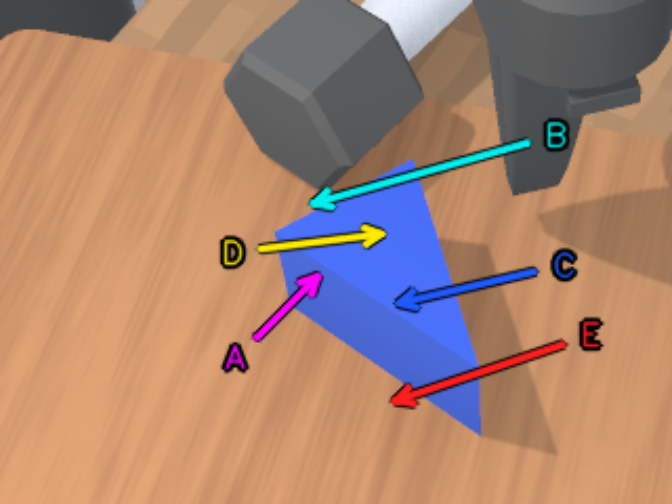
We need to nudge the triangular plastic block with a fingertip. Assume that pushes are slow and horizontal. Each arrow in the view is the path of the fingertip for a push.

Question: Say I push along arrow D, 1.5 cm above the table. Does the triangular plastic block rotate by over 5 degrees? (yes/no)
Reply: yes
